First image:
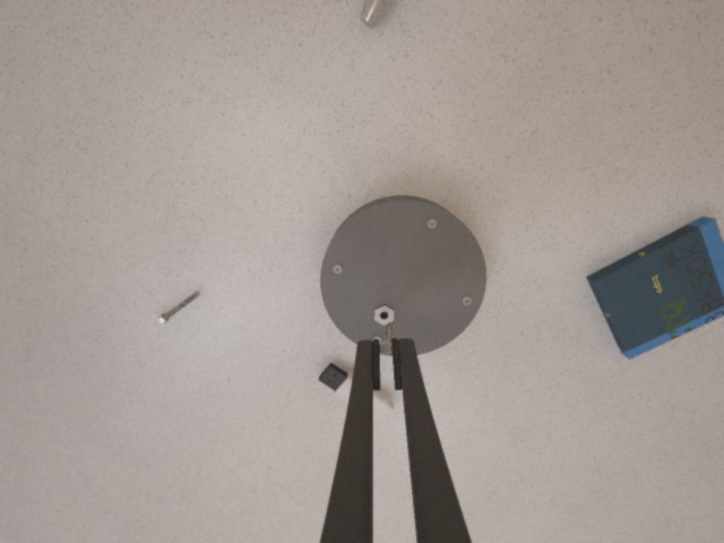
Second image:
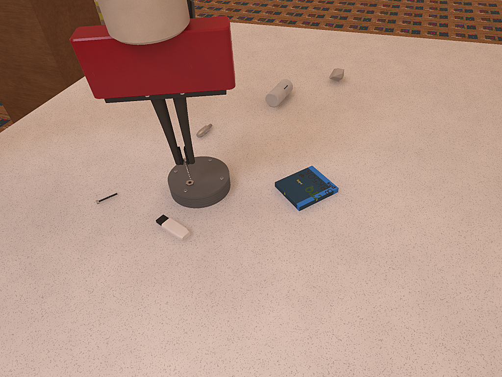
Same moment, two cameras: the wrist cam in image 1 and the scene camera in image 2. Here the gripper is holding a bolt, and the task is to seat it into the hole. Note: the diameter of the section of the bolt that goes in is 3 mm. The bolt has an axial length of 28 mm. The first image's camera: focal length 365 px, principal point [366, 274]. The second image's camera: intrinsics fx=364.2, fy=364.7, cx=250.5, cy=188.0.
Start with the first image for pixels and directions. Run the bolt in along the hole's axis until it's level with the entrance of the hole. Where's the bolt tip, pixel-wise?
[389, 317]
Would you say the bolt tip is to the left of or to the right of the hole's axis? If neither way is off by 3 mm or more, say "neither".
neither
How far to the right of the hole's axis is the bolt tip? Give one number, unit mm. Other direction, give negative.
2.4
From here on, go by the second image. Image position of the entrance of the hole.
[189, 182]
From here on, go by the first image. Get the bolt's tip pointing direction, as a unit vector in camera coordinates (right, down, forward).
[0.13, -0.18, 0.97]
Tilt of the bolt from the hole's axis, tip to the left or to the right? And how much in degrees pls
6° right
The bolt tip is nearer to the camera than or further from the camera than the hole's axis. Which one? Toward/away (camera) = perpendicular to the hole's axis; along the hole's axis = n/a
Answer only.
Further
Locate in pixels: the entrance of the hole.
[384, 315]
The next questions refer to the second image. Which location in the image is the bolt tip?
[190, 177]
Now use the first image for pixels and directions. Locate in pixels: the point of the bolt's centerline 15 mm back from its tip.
[387, 336]
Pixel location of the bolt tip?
[390, 325]
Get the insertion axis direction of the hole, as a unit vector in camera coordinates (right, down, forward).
[0.02, -0.32, 0.95]
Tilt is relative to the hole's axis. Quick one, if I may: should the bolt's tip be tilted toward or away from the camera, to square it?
Toward
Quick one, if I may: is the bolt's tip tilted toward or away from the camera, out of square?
Away
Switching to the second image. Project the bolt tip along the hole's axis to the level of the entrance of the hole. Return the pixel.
[191, 182]
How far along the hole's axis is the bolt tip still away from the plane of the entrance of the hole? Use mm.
8.3 mm
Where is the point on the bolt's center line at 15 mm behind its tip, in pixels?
[187, 167]
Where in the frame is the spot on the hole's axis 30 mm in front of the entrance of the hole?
[185, 163]
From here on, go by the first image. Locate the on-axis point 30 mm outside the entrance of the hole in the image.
[386, 347]
